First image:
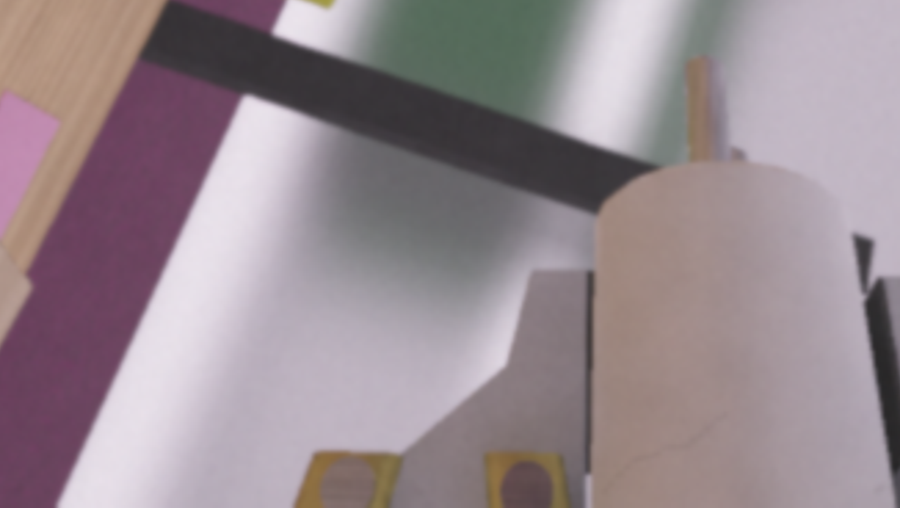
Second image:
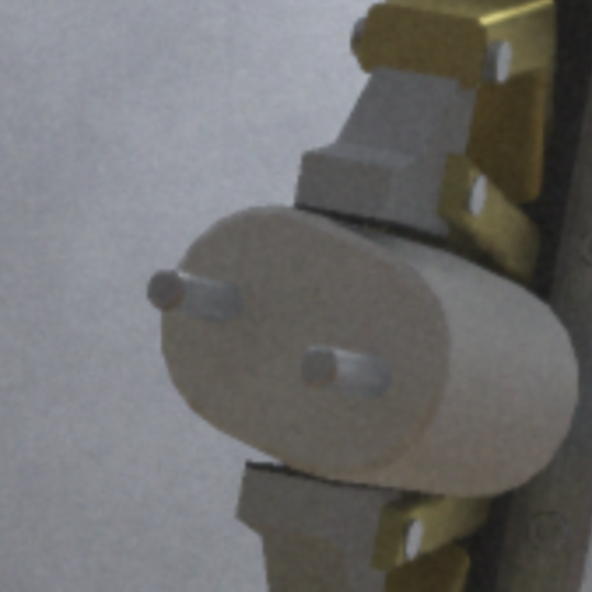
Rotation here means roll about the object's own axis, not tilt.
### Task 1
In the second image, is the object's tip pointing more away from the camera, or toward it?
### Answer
toward

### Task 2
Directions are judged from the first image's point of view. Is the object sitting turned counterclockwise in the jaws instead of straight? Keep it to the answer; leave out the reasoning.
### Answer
yes
